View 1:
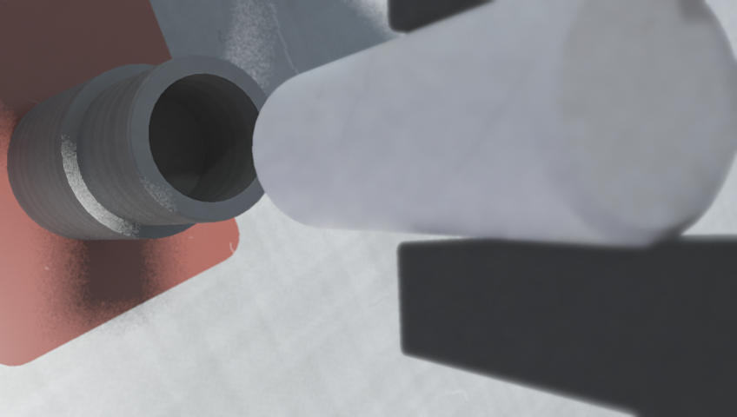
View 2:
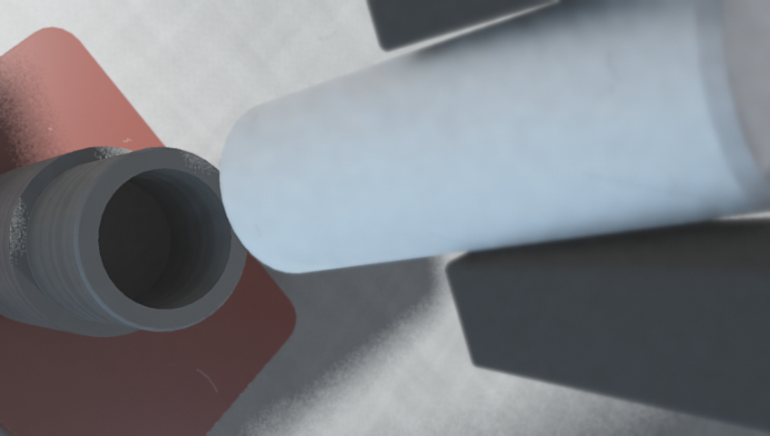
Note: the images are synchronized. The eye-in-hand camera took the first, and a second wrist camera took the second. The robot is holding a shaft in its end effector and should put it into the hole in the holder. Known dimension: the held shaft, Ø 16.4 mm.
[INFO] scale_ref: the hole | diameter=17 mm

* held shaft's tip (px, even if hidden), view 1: [323, 150]
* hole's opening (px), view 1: [209, 137]
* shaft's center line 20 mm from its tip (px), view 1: [425, 135]
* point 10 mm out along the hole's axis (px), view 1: [248, 129]
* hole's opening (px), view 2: [168, 238]
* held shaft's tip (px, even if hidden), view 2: [283, 188]
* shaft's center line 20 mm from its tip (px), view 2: [449, 149]
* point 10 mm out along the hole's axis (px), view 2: [206, 236]
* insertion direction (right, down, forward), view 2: [-0.62, 0.04, 0.78]
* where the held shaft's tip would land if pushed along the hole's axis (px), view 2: [164, 202]
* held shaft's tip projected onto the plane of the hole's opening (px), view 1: [203, 169]
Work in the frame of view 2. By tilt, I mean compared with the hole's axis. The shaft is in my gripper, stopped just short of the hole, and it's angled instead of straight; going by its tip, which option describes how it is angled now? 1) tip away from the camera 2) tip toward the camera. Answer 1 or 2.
2
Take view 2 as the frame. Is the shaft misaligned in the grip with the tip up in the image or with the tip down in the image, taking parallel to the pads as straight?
down
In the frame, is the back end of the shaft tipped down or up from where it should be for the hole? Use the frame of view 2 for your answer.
up
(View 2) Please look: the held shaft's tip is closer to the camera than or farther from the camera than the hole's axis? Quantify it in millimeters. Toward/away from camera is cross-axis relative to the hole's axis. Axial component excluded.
0.1 mm closer
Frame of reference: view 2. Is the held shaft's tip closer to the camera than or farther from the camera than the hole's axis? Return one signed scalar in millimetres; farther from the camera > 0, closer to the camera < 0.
-0.1
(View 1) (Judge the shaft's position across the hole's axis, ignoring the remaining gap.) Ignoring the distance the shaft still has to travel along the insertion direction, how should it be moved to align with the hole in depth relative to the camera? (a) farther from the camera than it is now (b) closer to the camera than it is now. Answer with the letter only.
a
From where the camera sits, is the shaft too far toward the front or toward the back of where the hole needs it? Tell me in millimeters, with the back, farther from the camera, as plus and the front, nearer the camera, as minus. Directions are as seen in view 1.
-1.8 mm
